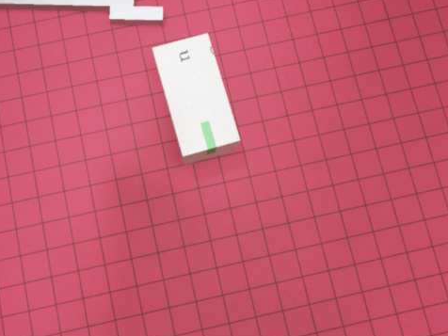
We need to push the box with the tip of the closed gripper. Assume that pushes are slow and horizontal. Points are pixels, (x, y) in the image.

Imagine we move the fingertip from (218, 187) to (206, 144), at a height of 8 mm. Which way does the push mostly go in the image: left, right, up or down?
up

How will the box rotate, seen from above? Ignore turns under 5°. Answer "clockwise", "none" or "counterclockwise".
none
